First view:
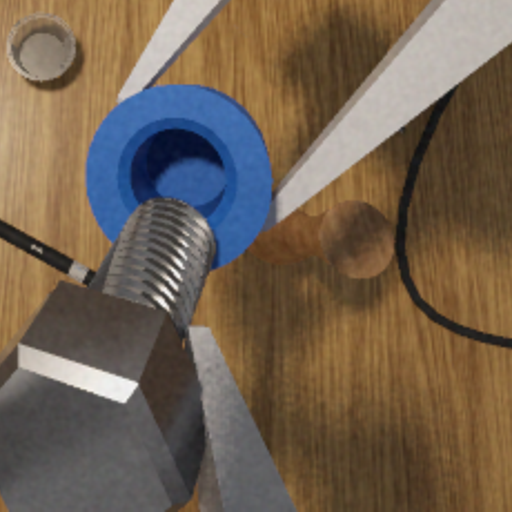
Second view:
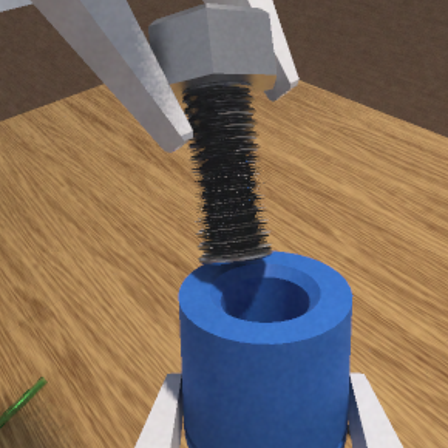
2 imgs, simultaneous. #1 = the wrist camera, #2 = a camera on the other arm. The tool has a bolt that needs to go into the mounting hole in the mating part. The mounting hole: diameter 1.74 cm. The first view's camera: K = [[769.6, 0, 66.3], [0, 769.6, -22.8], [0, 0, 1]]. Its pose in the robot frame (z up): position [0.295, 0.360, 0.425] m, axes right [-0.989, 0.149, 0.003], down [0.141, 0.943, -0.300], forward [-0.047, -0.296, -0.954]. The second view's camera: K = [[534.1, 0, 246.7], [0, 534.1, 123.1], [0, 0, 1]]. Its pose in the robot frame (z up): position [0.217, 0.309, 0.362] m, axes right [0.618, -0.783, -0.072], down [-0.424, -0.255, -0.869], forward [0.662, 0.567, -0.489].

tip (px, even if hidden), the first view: (171, 236)
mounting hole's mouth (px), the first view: (176, 178)
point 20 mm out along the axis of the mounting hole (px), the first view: (163, 193)
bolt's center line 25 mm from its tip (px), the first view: (129, 325)
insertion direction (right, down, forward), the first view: [0.23, 0.13, 0.96]
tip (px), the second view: (235, 258)
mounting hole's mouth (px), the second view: (265, 290)
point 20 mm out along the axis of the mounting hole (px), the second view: (264, 192)
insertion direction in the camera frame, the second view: [0.01, 0.97, 0.23]
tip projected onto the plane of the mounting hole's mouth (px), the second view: (236, 270)
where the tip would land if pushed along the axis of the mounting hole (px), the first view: (173, 233)
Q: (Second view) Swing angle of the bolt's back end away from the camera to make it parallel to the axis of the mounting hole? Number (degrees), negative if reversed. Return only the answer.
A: -21
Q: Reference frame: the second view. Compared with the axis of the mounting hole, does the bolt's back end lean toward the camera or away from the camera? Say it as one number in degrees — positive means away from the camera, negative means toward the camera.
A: 21
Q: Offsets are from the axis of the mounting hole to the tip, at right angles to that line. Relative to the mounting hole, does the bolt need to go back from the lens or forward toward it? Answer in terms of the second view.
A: Forward toward the lens, 7.6 mm.
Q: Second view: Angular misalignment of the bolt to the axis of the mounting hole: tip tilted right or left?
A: right
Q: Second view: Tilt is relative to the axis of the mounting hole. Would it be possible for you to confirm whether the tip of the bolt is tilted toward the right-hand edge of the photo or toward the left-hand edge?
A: It is tilted toward the right-hand edge.
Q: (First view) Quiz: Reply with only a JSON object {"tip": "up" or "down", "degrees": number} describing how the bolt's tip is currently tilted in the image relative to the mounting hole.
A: {"tip": "up", "degrees": 19}
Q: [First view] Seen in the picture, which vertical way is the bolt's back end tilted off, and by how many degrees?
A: Down, 19°
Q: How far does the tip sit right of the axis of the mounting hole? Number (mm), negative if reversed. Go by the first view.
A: -0.7
